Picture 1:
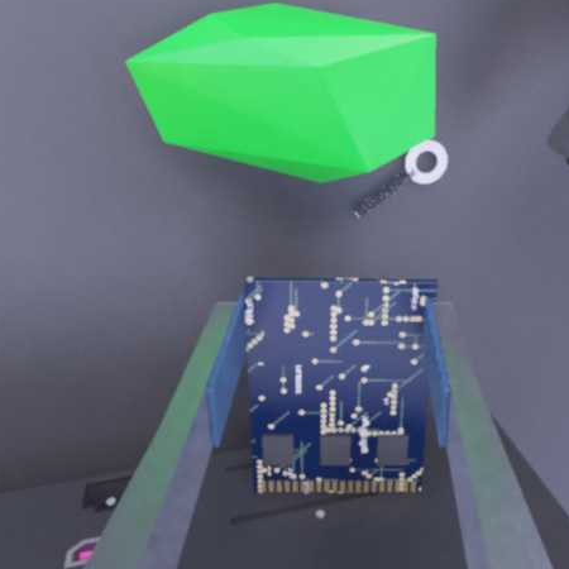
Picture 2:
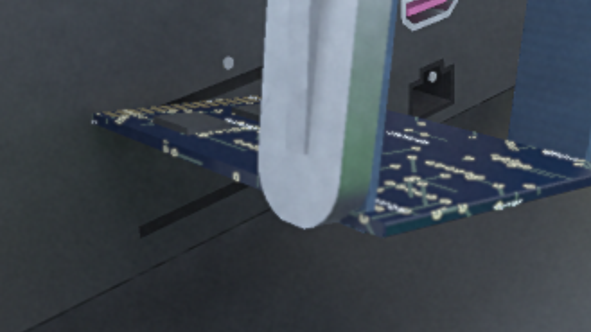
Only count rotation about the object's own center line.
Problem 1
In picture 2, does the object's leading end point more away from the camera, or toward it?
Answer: away
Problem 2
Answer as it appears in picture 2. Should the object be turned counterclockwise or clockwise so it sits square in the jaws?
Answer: clockwise
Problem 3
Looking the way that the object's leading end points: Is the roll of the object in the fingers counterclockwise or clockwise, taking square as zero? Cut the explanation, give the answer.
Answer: counterclockwise
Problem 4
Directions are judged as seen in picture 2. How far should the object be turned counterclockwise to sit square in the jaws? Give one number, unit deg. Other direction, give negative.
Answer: -2
